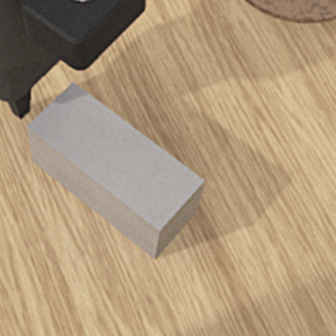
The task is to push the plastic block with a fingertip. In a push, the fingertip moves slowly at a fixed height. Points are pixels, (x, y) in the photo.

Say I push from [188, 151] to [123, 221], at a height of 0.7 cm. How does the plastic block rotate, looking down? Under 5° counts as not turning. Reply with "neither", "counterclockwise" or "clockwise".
clockwise
